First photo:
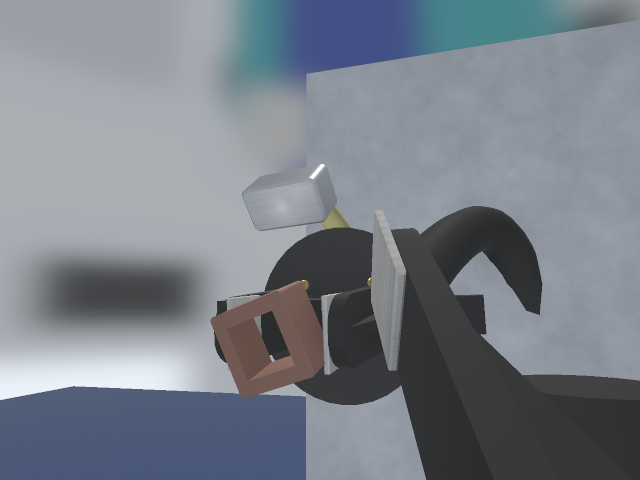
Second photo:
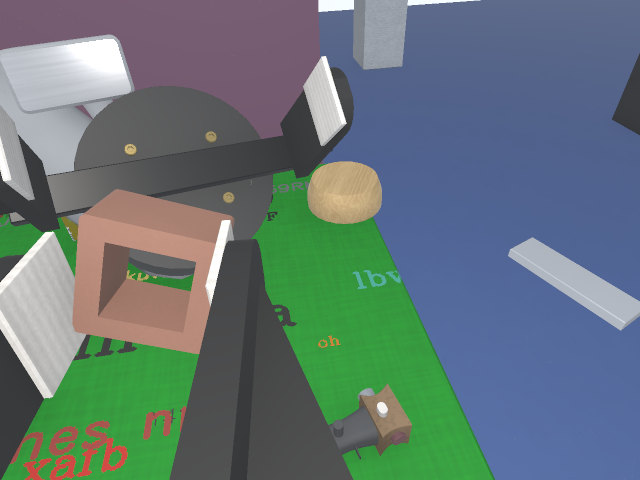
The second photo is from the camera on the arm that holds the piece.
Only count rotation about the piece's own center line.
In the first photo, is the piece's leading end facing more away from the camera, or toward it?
toward

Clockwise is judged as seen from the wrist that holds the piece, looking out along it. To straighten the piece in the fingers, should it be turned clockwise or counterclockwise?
counterclockwise
